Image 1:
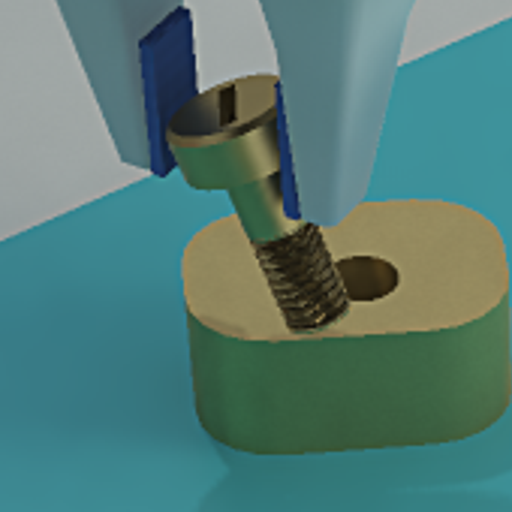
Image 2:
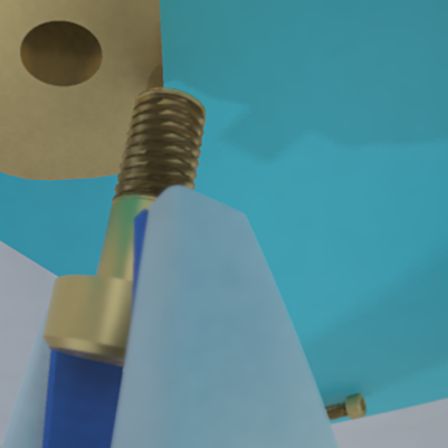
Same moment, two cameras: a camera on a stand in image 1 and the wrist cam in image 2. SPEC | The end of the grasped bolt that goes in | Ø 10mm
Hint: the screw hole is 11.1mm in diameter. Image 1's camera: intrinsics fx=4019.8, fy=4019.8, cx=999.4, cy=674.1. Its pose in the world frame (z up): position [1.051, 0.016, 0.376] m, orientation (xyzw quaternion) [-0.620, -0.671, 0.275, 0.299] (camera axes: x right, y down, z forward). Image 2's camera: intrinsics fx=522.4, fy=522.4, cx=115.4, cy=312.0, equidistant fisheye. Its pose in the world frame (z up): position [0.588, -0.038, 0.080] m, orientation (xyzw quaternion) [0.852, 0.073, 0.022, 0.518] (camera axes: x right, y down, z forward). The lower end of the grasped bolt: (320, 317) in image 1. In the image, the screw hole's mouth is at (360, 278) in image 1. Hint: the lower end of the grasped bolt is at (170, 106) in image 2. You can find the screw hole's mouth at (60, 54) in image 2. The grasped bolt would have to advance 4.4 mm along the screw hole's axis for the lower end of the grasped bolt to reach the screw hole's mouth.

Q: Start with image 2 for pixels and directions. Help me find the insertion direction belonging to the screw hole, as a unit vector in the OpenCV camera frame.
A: [0.04, -0.89, 0.46]
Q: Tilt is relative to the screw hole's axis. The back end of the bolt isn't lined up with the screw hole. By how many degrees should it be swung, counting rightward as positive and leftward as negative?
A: +9°
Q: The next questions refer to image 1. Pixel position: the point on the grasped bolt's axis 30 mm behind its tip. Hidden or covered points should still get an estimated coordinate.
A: (239, 133)
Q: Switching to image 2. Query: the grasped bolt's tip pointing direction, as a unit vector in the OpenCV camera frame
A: [0.20, -0.97, 0.15]
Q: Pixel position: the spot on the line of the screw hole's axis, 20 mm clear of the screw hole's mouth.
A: (41, 158)
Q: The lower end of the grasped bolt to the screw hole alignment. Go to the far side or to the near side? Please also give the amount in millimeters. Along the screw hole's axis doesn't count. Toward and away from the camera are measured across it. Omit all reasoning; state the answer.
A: near side, 4.5 mm
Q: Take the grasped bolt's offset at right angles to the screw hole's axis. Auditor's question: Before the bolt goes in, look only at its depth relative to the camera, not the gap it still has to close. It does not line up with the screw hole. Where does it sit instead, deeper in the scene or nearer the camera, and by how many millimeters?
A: Deeper in the scene, 4.5 mm
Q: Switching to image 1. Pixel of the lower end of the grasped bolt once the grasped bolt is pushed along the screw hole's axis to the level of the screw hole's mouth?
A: (321, 341)
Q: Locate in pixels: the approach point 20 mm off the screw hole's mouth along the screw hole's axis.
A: (354, 165)
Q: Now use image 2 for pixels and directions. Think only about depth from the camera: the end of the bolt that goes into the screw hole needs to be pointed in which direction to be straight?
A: Away from the camera
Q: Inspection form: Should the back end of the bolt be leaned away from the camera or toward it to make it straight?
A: The back end should be leaned 19° toward the camera.
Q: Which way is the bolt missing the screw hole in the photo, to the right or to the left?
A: It's missing it to the right.
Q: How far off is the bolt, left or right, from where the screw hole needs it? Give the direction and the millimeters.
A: 15.1 mm right
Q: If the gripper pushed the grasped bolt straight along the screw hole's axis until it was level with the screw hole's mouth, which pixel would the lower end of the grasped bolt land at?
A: (169, 87)
